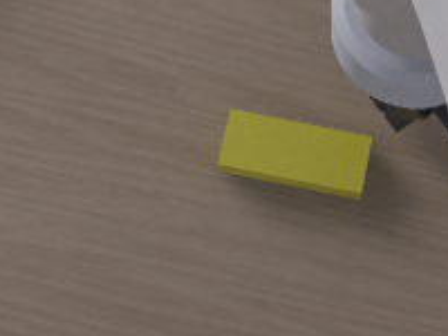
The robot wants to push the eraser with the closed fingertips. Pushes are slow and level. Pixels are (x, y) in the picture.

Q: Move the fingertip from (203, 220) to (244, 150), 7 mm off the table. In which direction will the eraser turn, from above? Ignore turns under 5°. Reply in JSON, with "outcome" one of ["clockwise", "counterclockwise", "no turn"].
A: {"outcome": "clockwise"}
